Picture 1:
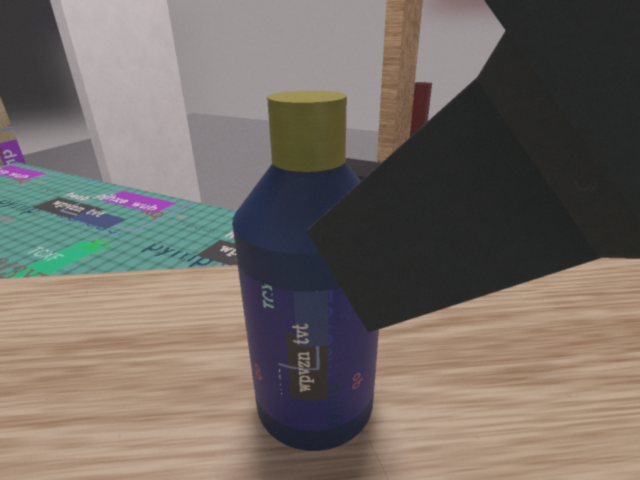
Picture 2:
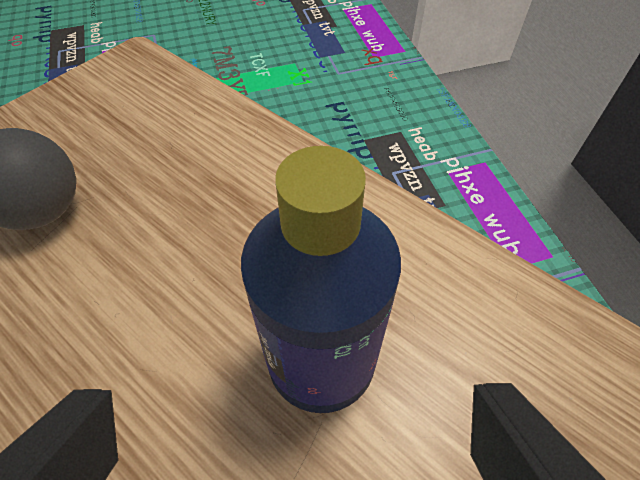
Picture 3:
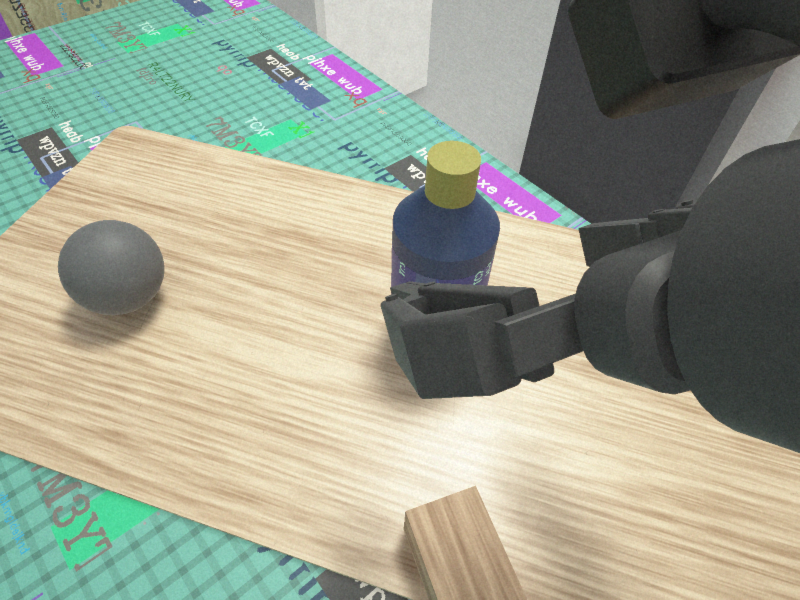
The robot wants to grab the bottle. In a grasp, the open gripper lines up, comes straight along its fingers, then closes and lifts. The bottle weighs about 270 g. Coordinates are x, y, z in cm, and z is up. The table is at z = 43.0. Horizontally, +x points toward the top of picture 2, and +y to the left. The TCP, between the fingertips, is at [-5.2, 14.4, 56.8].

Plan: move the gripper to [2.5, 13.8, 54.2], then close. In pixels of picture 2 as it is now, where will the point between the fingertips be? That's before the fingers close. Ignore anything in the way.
[317, 233]

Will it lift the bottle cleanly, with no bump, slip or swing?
Yes
